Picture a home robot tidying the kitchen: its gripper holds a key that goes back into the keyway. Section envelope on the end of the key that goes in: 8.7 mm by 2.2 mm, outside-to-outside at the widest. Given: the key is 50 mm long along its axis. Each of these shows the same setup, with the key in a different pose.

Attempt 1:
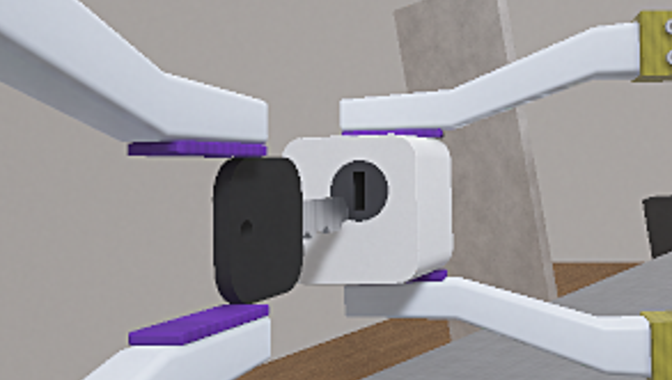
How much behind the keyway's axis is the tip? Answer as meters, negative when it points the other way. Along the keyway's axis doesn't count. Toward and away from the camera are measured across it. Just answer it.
0.003
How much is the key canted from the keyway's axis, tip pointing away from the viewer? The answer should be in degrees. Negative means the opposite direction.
0.0
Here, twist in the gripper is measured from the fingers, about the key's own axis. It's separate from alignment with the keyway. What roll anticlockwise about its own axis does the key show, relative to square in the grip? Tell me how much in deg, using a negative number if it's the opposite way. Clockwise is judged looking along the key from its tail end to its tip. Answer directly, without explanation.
0.0
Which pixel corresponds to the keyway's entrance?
(359, 190)
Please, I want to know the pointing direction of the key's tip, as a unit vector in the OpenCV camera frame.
[0.18, 0.03, 0.98]

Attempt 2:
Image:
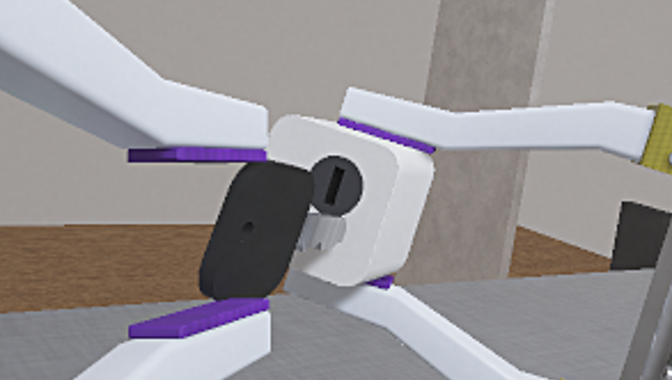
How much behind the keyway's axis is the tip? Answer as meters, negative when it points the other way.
-0.002
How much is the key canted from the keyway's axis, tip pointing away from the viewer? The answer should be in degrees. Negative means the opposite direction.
0.9
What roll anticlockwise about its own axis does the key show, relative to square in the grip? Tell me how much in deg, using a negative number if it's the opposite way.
-19.6
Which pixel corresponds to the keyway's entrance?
(334, 186)
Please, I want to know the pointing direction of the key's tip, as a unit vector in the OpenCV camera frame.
[0.16, 0.14, 0.98]

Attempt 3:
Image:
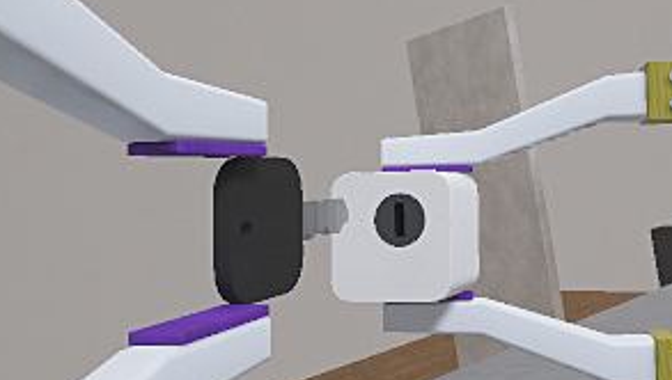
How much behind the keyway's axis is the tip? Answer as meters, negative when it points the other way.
0.002
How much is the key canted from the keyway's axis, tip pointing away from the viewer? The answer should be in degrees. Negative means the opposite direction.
0.4
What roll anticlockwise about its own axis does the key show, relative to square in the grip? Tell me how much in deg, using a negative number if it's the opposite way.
0.0
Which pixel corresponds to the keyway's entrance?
(399, 219)
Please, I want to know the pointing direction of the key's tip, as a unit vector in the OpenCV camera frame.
[0.18, 0.04, 0.98]

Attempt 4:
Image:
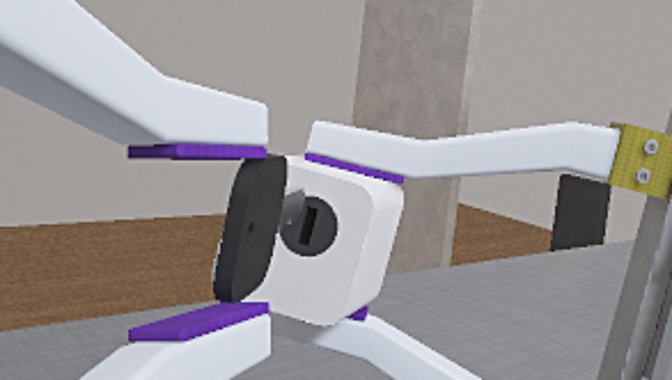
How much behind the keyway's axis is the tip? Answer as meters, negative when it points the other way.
0.000
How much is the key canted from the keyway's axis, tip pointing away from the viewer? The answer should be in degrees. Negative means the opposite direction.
8.4
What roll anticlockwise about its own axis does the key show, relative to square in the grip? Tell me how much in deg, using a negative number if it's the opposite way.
-12.7
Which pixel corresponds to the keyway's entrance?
(308, 226)
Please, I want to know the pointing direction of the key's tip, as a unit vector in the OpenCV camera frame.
[-0.07, -0.03, 1.00]

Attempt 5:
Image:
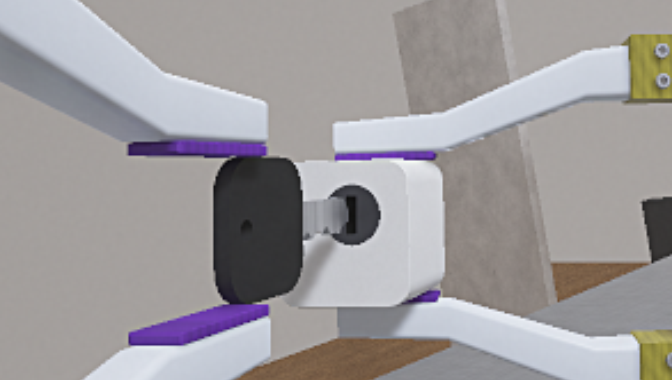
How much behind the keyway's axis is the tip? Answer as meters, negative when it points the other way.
0.000
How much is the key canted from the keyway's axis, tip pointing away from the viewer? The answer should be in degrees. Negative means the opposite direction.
0.0
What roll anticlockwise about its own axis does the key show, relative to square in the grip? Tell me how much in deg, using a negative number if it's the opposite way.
0.0
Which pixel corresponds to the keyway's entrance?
(351, 214)
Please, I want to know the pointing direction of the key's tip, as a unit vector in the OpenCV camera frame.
[0.18, 0.04, 0.98]

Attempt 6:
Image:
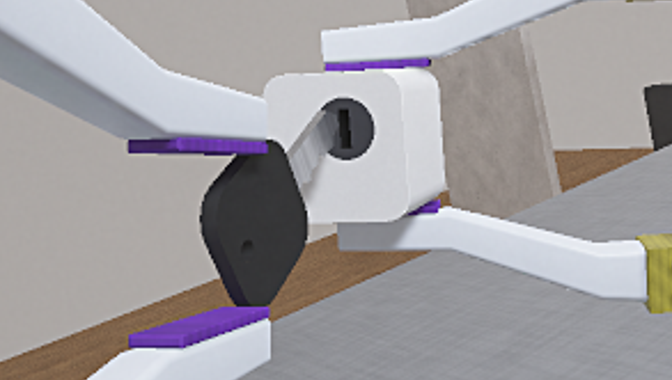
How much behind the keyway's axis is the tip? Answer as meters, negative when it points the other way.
0.001
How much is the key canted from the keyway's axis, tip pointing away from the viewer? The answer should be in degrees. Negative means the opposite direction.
-5.7
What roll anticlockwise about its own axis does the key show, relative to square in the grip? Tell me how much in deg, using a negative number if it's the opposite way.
-0.6
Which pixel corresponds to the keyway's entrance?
(344, 128)
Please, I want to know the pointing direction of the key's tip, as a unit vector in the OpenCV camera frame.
[0.16, -0.54, 0.83]
